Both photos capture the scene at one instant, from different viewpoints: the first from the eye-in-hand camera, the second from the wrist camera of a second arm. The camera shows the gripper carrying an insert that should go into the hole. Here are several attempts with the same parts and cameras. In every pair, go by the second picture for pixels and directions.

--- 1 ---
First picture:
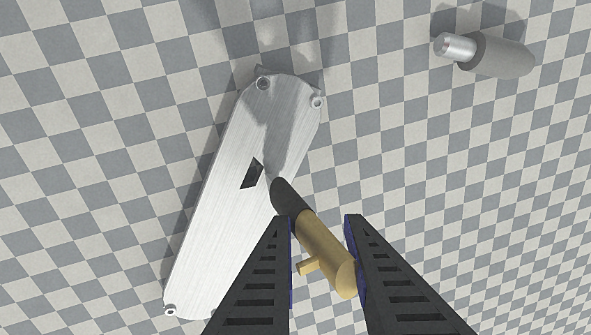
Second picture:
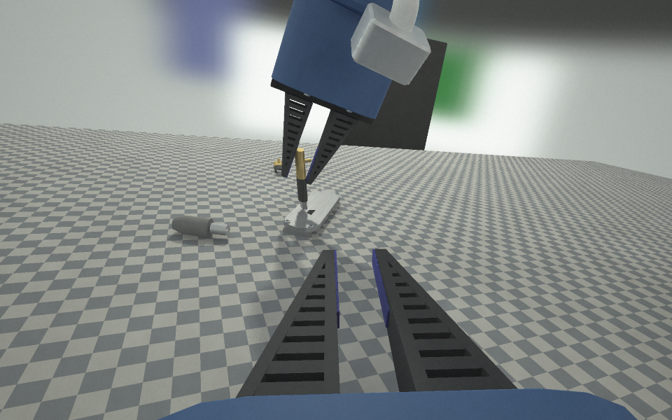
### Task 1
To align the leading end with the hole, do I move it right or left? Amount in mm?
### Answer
6.8 mm right

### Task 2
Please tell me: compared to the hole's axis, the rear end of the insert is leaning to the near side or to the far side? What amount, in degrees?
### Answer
5 deg to the near side

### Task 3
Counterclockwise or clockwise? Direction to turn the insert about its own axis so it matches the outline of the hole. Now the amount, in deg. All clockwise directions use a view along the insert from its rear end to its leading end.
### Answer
33 deg clockwise

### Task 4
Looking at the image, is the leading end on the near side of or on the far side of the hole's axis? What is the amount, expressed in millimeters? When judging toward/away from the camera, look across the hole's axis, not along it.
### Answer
2.4 mm to the far side

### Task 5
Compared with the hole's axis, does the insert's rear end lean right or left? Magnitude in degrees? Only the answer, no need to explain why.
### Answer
9 deg left

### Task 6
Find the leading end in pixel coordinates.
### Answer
(303, 207)

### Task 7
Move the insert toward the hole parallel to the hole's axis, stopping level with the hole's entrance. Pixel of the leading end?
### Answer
(303, 210)

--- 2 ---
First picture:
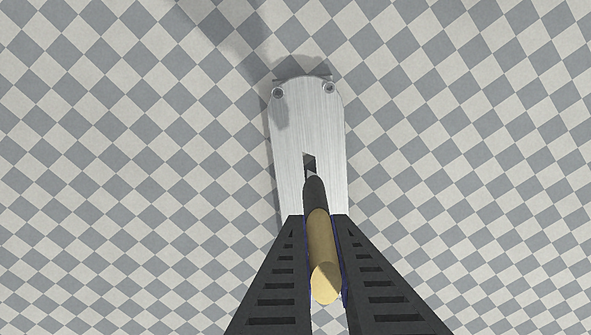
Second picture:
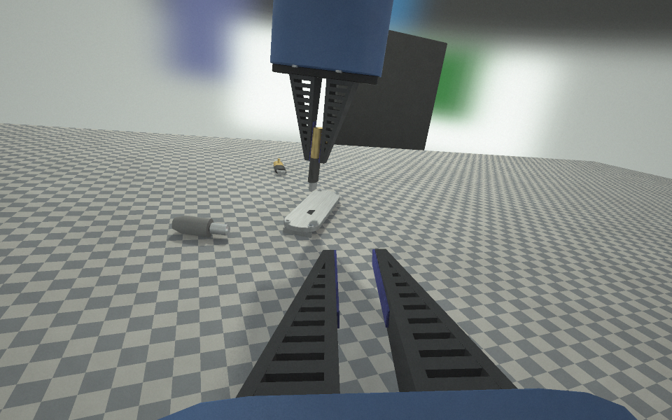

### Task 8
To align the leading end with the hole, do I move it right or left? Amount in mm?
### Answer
0.7 mm right

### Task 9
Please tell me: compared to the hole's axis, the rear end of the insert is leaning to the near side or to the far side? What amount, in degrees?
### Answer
0 deg

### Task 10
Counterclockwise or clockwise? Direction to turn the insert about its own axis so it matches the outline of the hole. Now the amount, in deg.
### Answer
5 deg counterclockwise

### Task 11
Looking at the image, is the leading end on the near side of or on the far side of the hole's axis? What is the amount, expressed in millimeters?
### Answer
3.3 mm to the near side

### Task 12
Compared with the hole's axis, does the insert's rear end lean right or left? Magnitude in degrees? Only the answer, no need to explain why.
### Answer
0 deg

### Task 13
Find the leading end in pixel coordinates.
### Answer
(312, 189)

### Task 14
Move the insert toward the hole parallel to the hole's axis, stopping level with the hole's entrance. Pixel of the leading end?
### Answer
(309, 213)

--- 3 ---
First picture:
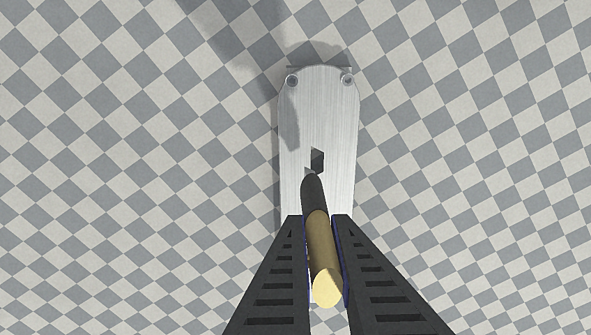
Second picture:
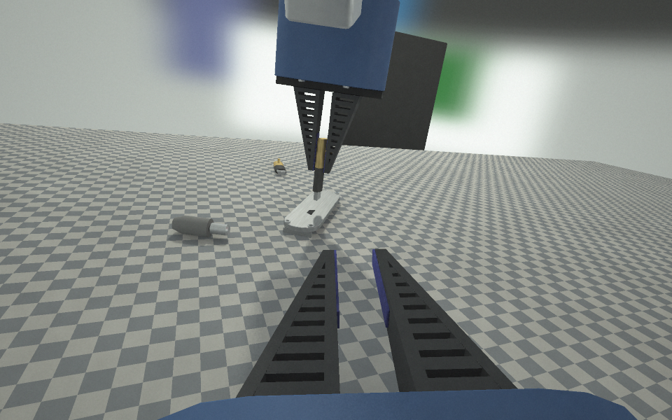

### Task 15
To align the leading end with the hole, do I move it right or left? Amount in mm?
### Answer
4.0 mm left

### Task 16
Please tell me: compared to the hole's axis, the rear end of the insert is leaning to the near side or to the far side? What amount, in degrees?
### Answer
2 deg to the far side

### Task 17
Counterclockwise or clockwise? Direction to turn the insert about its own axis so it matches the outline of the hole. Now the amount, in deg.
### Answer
0 deg

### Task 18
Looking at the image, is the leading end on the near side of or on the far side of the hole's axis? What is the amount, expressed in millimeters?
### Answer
0.2 mm to the near side

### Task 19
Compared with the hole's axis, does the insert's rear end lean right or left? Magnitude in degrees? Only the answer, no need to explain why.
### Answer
0 deg

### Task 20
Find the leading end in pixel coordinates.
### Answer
(316, 199)

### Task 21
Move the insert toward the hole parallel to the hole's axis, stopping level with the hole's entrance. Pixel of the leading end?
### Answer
(315, 212)
